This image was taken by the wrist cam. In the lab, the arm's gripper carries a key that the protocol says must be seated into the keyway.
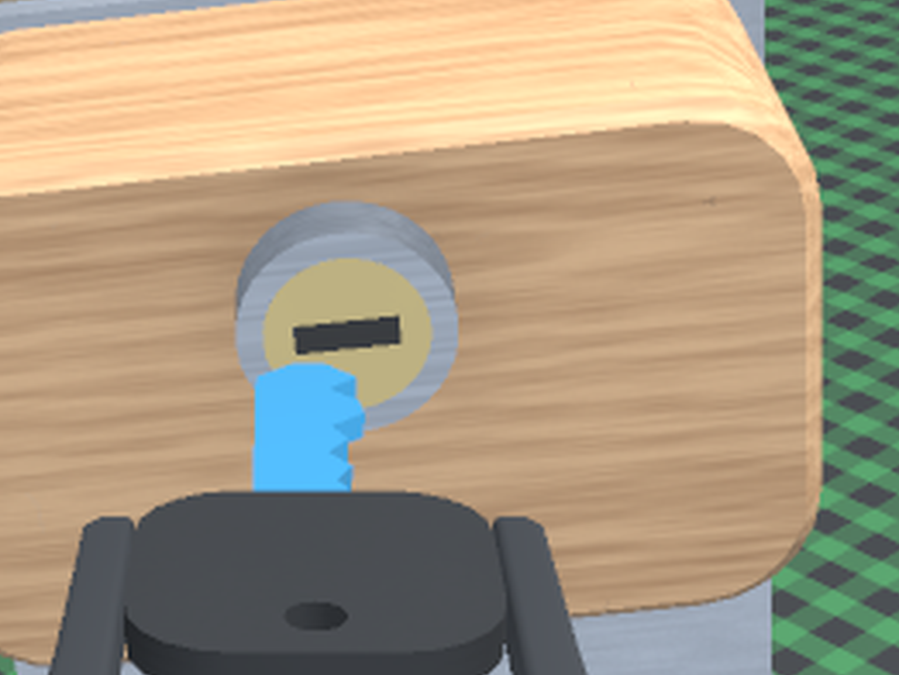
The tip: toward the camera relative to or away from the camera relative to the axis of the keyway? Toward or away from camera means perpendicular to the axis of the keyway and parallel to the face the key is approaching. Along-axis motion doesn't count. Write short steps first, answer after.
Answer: Tip at (308, 375), keyway at (347, 335)
Gap along the axis ≈ 11.9 mm
Pushed straight in, it lands at (306, 308)
Its miss has a component of 28.8 px toward the camera
Scale that way ≈ 10.65 px/mm
Offset = 28.8 / 10.65 = 2.7 mm
Final answer: Toward

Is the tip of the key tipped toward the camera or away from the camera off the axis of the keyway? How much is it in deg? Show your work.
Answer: If it were straight, the key would be seen about 28° from end-on
It's seen about 21° from end-on
Its rear end leans 28 - 21 = 7° toward the camera, so its tip points away from the camera
Final answer: Away, 7°

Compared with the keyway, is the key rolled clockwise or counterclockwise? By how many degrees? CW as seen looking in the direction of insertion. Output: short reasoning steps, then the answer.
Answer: Across its tip, its midline runs from (292, 375) to (324, 375)
Matched to the keyway, that would run from (292, 376) to (324, 373)
So it's rolled about 7° clockwise
Final answer: Clockwise, 7°

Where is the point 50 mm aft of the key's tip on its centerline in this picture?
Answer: (316, 673)

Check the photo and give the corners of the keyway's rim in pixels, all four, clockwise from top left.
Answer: (292, 326), (398, 315), (401, 343), (295, 355)

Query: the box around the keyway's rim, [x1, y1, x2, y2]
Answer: [292, 315, 401, 355]

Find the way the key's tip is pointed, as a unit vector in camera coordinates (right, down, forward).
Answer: [0.00, -0.41, 0.91]

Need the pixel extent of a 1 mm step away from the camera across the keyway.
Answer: 10.6

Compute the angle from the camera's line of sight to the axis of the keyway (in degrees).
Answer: 27°

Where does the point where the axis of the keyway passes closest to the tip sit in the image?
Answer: (351, 402)
